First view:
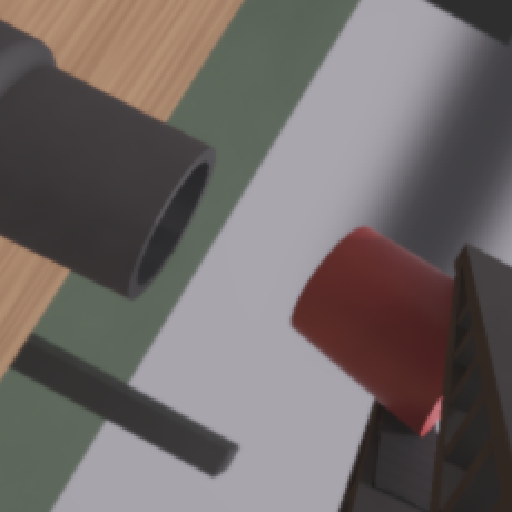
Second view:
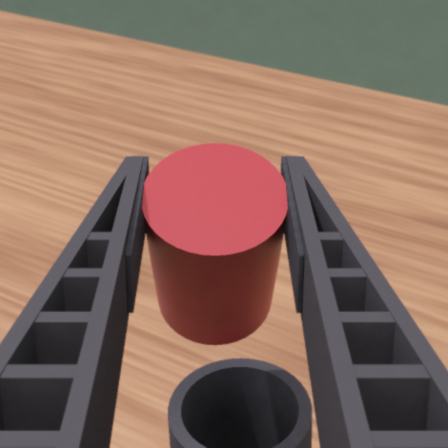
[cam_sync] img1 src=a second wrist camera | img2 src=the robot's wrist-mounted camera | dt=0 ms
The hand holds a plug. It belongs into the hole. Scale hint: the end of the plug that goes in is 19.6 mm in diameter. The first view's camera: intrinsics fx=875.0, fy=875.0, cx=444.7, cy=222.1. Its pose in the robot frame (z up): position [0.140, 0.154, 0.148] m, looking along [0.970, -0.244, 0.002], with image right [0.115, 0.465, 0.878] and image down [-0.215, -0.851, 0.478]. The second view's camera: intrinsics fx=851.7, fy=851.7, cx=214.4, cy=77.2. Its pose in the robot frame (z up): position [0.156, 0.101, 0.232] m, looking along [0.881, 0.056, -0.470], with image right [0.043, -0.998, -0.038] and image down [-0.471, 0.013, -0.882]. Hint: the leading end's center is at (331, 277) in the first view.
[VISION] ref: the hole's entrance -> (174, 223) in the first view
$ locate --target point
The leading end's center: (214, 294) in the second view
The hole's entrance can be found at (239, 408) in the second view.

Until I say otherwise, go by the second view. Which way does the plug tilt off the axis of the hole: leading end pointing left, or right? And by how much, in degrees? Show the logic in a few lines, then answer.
Leading end at (214, 294)
20 mm back along its center line: (214, 212)
If it were straight, that would be at (210, 185)
The difference has a component of 4.0 px right
At about 6.81 px/mm, that's 4.0 / 6.81 = 0.6 mm
Its back end leans asin(0.6 / 20) = 2° that way, so its leading end points left
Answer: Left, 2°
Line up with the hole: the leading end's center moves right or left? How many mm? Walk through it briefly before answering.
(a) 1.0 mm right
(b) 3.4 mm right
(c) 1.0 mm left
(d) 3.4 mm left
Leading end at (214, 294), hole at (239, 408)
Gap along the axis ≈ 23.5 mm
Pushed straight in, it lands at (219, 407)
Its miss has a component of 20.1 px left
Scale that way ≈ 5.89 px/mm
Offset = 20.1 / 5.89 = 3.4 mm
Answer: b
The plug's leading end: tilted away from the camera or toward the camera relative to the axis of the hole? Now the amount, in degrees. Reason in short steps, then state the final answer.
If it were straight, the plug would be seen about 53° from end-on
It's seen about 35° from end-on
Its back end leans 53 - 35 = 18° toward the camera, so its leading end points away from the camera
Answer: Away, 18°
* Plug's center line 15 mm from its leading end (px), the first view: (414, 338)
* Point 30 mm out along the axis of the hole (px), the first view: (361, 317)
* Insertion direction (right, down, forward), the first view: [-0.88, -0.46, -0.09]
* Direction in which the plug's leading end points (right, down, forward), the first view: [-0.81, -0.55, 0.20]
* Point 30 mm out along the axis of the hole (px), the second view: (235, 260)
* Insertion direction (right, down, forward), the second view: [0.03, 0.92, 0.39]
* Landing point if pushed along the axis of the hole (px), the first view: (183, 203)
